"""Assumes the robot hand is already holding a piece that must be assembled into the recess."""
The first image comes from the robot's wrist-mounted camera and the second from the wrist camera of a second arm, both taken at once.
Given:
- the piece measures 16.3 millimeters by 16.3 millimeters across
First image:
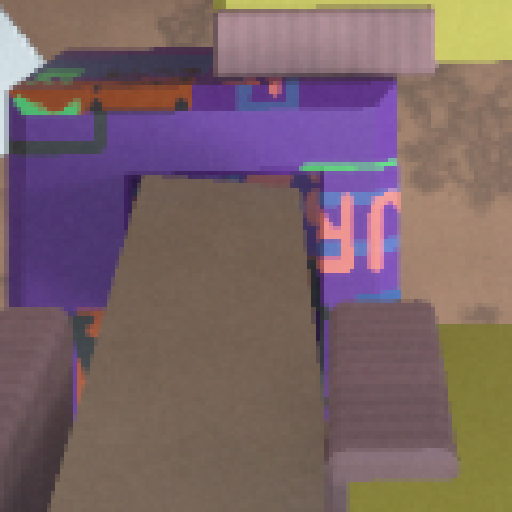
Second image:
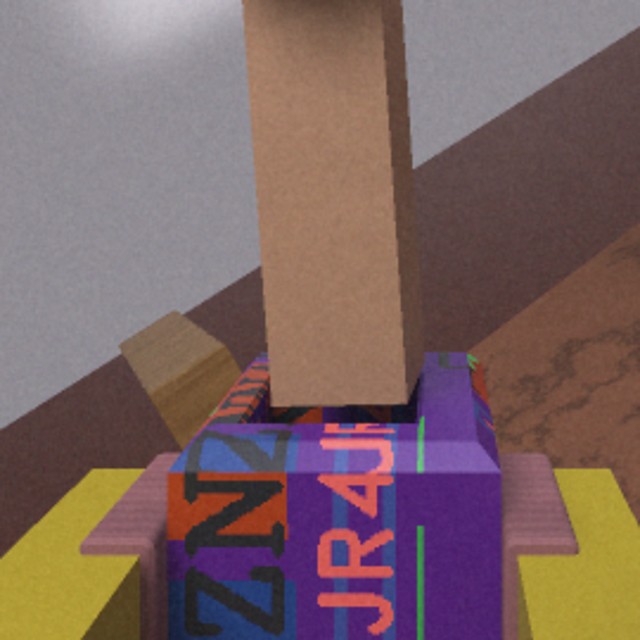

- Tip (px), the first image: [213, 258]
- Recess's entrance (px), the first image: [224, 272]
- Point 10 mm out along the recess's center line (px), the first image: [219, 296]
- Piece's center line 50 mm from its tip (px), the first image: [196, 457]
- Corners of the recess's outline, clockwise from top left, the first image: [129, 178], [317, 174], [320, 366], [130, 372]
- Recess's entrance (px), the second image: [339, 395]
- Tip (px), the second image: [353, 383]
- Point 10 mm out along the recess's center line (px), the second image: [339, 315]
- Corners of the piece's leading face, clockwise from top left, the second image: [307, 365], [425, 362], [407, 405], [272, 408]
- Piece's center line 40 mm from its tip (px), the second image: [331, 66]
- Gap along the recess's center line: 1.2 mm
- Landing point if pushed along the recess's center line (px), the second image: [353, 392]
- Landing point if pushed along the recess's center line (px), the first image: [213, 256]
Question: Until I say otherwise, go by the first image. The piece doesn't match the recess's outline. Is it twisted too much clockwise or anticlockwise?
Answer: clockwise
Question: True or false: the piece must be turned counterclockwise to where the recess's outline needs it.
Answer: True
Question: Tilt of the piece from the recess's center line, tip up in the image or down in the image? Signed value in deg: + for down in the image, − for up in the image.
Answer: -4
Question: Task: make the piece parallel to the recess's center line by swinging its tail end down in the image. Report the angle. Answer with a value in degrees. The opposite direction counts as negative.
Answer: -4
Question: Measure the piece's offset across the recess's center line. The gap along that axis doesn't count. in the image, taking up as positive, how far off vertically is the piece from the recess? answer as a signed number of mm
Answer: +1.7 mm
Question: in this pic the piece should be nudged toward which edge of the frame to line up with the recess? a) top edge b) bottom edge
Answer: b
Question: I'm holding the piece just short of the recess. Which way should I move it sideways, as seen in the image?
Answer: Right.
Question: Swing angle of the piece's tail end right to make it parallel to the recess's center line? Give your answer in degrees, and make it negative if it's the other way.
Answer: -2
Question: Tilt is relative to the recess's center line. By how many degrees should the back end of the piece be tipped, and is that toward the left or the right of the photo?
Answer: 2°, toward the left.
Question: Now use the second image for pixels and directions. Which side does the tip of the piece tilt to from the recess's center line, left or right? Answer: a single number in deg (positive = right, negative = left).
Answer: +4
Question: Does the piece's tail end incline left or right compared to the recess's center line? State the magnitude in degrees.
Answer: Left, 4°
